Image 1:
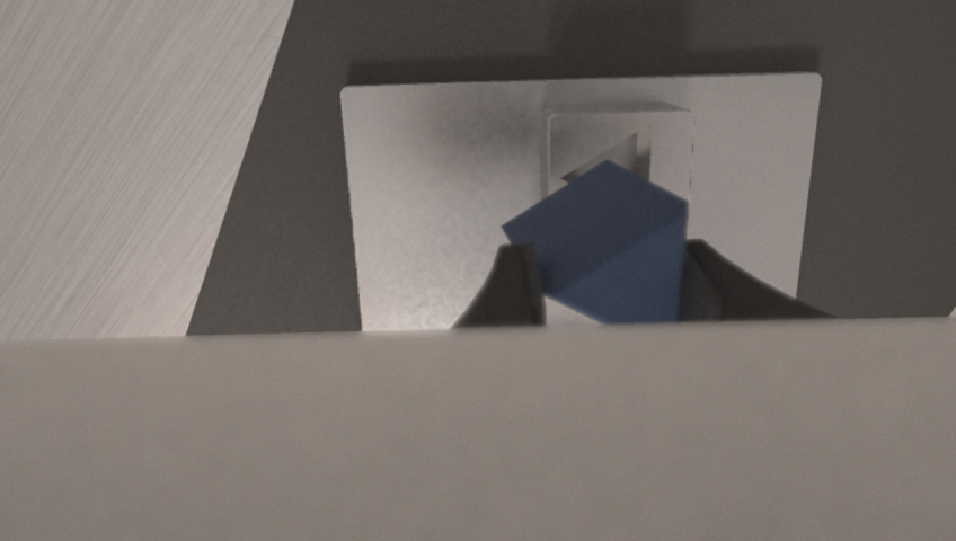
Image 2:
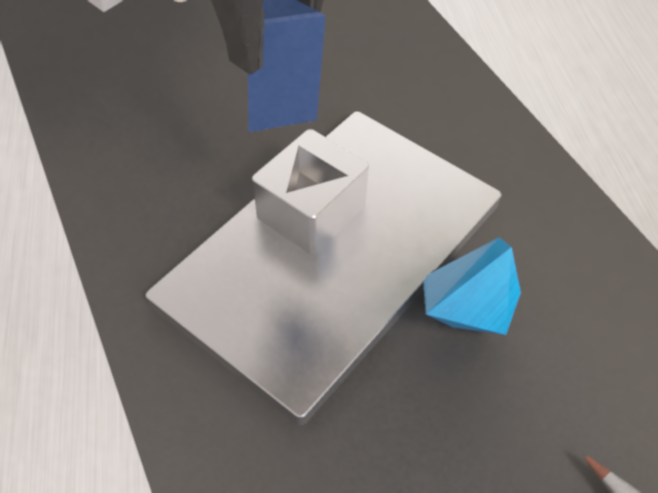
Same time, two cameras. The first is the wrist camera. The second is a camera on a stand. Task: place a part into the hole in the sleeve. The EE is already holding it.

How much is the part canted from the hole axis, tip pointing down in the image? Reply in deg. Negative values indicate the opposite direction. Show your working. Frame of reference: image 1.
Tip at (569, 221)
30 mm back along its center line: (612, 263)
If it were straight, that would be at (591, 265)
The difference has a component of 1.4 px up in the image
At about 5.84 px/mm, that's 1.4 / 5.84 = 0.2 mm
Its rear end leans asin(0.2 / 30) = 0° that way
Answer: 0
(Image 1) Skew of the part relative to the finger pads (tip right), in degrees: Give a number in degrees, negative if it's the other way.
-7
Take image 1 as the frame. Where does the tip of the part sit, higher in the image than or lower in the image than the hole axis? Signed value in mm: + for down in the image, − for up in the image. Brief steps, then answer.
Tip at (569, 221), hole at (619, 176)
Gap along the axis ≈ 44.9 mm
Pushed straight in, it lands at (549, 180)
Its miss has a component of 3.5 px down in the image
Scale that way ≈ 3.73 px/mm
Offset = 3.5 / 3.73 = 0.9 mm
Answer: 0.9
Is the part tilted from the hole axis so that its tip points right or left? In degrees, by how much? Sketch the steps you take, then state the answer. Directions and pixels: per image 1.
Tip at (569, 221)
30 mm back along its center line: (612, 263)
If it were straight, that would be at (591, 265)
The difference has a component of 21.2 px right
At about 6.13 px/mm, that's 21.2 / 6.13 = 3.5 mm
Its rear end leans asin(3.5 / 30) = 7° that way, so its tip points left
Answer: Left, 7 degrees
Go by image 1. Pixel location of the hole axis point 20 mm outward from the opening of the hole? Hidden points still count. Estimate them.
(635, 191)
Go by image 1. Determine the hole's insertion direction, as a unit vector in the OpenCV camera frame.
[0.01, -0.31, 0.95]
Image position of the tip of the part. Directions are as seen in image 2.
(276, 115)
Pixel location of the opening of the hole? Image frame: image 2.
(311, 170)
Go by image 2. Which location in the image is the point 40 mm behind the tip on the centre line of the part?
(279, 13)
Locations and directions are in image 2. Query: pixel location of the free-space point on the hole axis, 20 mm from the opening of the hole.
(310, 136)
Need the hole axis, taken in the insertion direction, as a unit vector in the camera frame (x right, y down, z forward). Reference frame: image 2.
[-0.01, 0.59, 0.81]
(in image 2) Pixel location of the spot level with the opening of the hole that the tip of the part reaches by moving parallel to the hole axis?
(281, 197)
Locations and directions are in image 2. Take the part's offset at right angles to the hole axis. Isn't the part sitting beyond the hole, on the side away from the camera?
No
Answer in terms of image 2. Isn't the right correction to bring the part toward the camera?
No
